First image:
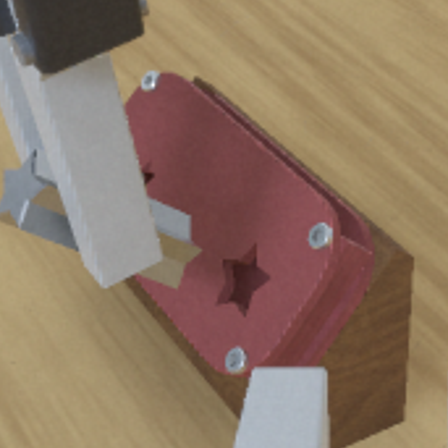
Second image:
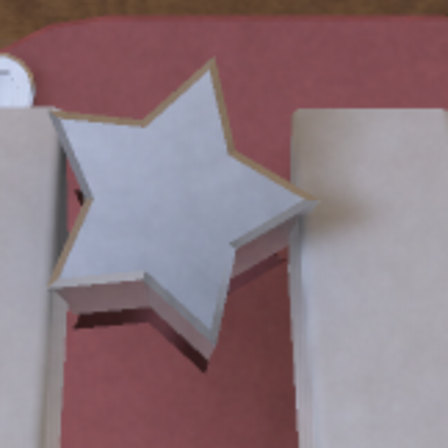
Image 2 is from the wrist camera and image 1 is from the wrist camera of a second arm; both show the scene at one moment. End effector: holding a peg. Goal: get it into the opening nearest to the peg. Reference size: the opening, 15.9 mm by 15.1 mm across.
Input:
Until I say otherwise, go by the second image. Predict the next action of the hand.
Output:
It's lined up and straight, so push it straight in.
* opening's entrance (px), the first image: [241, 280]
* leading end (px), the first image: [176, 253]
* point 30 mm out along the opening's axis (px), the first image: [129, 235]
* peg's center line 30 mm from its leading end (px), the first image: [51, 203]
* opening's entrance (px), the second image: [168, 259]
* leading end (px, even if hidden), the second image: [170, 243]
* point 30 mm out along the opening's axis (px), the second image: [166, 230]
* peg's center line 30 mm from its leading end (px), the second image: [168, 209]
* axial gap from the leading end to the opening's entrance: 17.8 mm
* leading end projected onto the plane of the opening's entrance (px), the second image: [171, 259]
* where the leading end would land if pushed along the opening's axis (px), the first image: [241, 279]
